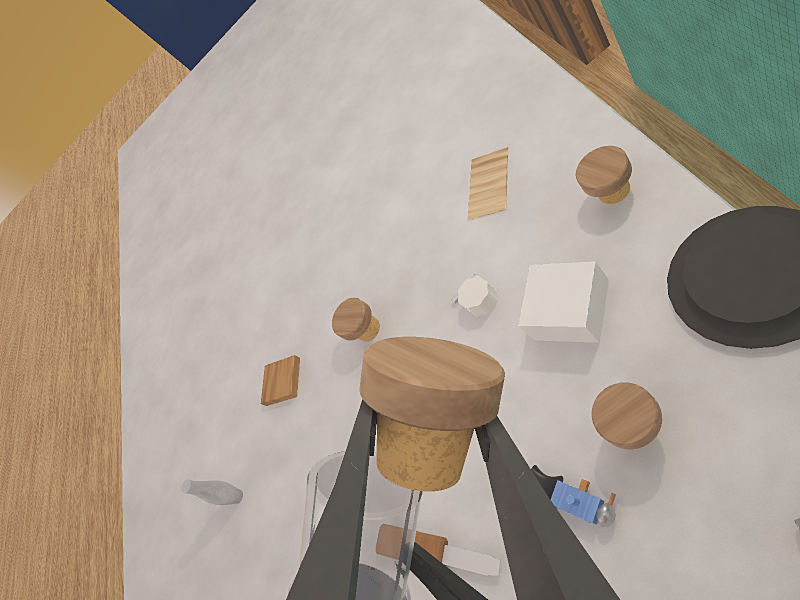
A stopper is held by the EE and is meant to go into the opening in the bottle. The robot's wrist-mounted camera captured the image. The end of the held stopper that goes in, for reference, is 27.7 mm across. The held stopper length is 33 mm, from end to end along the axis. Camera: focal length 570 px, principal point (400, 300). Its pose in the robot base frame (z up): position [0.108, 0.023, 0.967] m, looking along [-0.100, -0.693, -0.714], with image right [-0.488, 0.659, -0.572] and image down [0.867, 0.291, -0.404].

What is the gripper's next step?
Swing the stopper's tail end 2° to the near side, pivoting on its leading end. Shift the stopper 15 mm left and 2 mm to the near side. Then slide it straight in.
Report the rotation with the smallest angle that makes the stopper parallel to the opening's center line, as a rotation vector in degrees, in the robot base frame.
[-1, 1, -2]
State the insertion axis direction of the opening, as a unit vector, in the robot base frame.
[0.86, 0.00, -0.51]
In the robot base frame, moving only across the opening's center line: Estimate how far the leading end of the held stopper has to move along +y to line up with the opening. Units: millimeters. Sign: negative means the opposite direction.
-9
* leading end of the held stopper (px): (418, 467)
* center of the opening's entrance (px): (365, 480)
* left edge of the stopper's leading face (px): (376, 461)
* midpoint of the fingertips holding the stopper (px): (425, 407)
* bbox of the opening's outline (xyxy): [316, 454, 413, 512]
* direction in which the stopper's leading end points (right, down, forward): [-0.12, 0.96, 0.24]
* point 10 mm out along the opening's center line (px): (369, 450)
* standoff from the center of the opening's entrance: 6 mm
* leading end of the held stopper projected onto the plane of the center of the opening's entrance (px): (415, 485)
